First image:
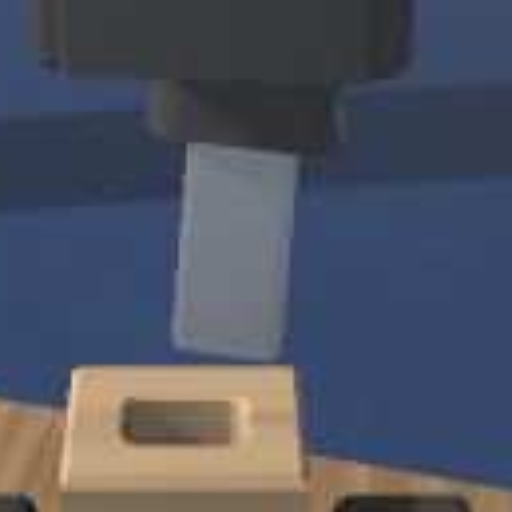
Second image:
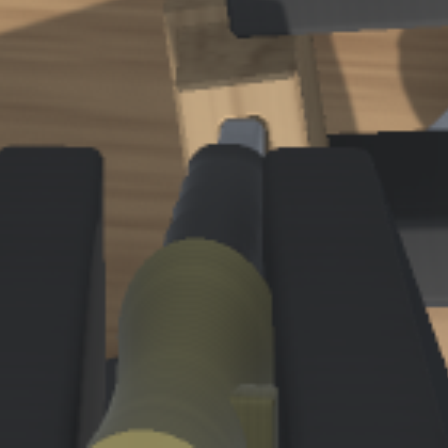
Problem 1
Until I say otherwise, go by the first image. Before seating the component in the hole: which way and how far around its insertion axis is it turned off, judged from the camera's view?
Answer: clockwise 8°

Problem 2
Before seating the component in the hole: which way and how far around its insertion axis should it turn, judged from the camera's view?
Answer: counterclockwise 8°

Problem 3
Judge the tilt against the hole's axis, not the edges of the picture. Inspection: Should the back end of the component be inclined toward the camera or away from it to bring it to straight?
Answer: The back end should be inclined 5° toward the camera.

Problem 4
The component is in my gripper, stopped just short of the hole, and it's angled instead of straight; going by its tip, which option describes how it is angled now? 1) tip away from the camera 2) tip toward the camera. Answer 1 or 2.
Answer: 2

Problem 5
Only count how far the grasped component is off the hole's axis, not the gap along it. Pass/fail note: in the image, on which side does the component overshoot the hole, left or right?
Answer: Right

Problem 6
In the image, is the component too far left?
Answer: No

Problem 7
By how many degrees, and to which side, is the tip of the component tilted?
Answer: 5° to the left
